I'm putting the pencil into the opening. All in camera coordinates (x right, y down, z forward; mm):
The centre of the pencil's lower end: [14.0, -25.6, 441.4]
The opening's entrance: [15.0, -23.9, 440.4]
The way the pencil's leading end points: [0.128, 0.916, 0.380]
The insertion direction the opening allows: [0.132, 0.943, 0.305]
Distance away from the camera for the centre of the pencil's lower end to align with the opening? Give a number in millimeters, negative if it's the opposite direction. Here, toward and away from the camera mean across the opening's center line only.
-1.5
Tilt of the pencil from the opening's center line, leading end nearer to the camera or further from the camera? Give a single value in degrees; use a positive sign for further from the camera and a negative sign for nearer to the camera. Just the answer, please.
5
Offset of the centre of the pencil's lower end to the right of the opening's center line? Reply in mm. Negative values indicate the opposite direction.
-0.8
